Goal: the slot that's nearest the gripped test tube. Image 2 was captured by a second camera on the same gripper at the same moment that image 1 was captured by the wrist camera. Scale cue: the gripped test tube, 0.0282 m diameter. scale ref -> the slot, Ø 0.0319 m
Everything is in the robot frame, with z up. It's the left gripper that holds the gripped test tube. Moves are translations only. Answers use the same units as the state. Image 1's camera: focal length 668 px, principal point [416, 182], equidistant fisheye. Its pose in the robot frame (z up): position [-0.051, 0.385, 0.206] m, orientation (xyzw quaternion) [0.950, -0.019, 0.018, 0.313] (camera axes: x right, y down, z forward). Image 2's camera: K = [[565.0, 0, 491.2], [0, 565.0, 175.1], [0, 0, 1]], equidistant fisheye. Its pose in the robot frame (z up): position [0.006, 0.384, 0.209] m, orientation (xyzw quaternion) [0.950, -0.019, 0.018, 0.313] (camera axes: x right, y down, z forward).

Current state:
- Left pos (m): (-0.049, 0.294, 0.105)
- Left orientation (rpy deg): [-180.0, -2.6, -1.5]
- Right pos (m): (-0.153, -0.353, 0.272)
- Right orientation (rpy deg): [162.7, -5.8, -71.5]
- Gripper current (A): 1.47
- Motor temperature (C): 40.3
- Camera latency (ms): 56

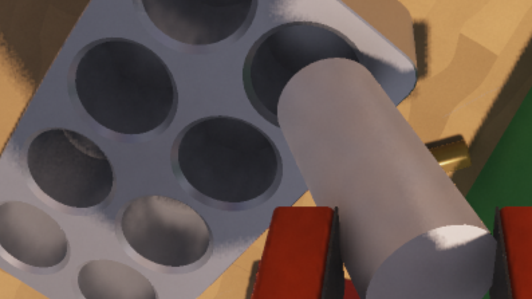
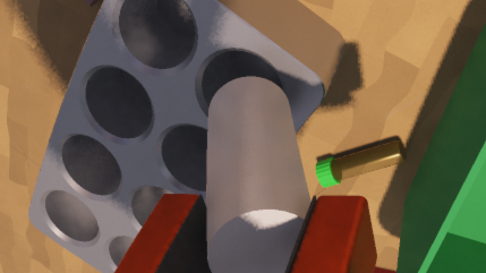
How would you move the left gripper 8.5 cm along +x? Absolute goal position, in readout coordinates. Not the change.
(0.036, 0.294, 0.105)

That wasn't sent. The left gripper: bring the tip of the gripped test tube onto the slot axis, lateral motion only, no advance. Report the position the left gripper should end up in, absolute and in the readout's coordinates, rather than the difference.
(-0.056, 0.296, 0.105)

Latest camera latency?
56 ms
